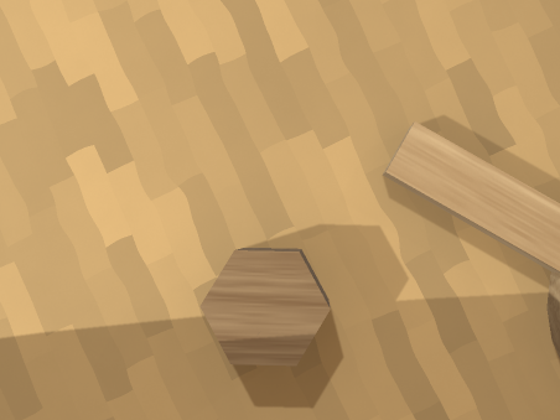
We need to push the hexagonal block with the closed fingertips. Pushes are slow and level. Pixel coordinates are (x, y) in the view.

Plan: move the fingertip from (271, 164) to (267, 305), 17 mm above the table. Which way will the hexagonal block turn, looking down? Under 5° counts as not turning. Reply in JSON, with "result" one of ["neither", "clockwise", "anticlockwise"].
{"result": "neither"}
